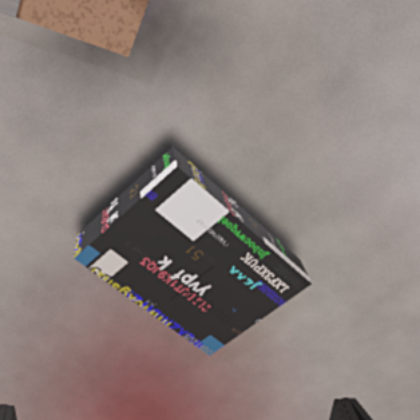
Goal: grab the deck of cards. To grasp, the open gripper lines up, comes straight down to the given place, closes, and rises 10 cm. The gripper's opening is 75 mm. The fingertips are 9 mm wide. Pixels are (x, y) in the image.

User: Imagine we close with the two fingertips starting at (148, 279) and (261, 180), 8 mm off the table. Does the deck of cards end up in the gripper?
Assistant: No
